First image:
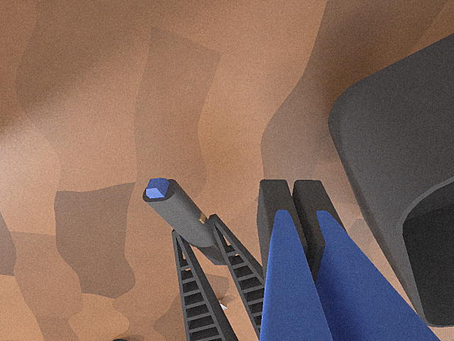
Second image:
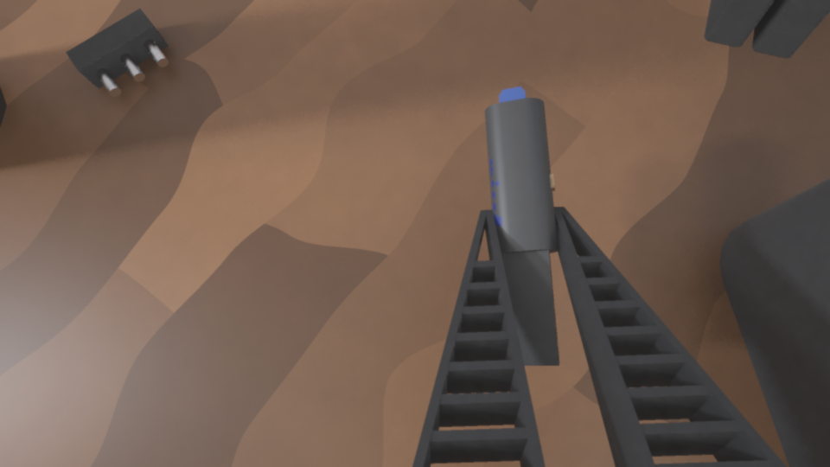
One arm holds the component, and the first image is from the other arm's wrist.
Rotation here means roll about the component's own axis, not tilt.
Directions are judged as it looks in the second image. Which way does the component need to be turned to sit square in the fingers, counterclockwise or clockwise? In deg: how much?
Clockwise, 17°
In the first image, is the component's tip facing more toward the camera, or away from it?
Toward
